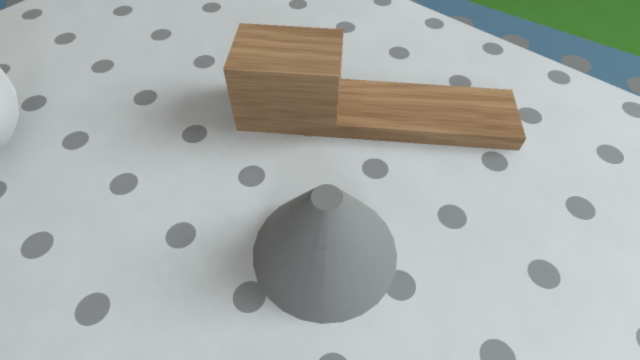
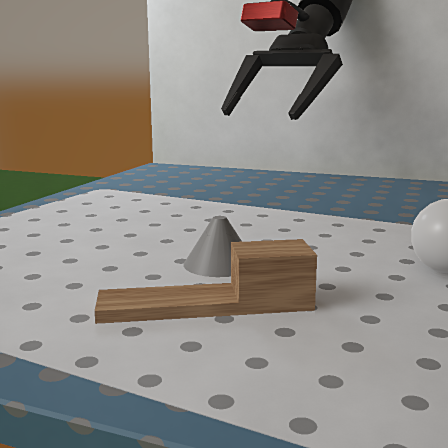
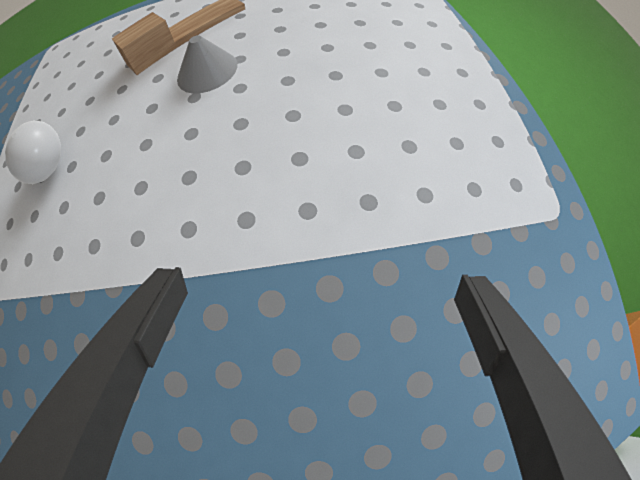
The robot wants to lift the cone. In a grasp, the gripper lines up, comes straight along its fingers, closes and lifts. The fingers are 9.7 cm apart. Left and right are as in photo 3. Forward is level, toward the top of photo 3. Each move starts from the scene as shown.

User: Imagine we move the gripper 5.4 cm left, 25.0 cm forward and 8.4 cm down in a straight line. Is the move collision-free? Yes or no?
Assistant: No

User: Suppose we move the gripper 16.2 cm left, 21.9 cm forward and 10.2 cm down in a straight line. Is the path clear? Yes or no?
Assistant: No
